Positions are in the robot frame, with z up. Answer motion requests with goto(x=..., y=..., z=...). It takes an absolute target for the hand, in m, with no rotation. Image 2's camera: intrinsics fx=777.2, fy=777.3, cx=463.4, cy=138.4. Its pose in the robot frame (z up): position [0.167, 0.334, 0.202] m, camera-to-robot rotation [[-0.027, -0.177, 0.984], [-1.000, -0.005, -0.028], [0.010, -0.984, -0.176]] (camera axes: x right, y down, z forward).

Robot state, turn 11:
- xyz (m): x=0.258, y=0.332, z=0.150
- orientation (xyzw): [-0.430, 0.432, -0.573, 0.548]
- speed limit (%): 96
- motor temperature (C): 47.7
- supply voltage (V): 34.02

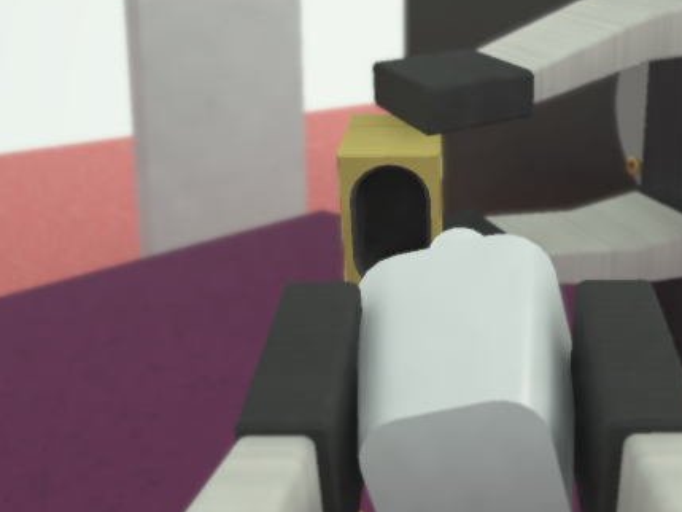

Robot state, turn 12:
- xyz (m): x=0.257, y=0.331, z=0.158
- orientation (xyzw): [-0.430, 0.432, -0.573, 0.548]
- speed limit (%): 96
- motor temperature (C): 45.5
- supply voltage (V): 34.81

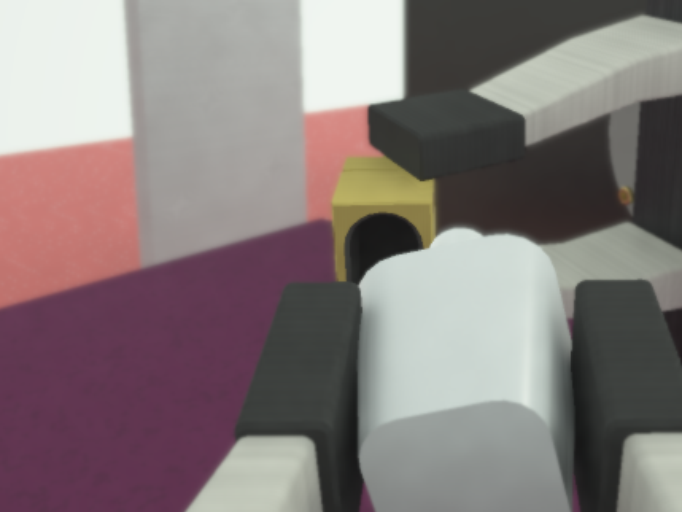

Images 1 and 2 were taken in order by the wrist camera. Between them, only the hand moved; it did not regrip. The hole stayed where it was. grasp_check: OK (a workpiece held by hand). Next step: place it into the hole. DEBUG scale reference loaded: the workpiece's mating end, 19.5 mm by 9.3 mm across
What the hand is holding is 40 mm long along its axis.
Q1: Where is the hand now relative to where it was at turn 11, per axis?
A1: x=-0.001, y=-0.001, z=0.008
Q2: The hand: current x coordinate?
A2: 0.257
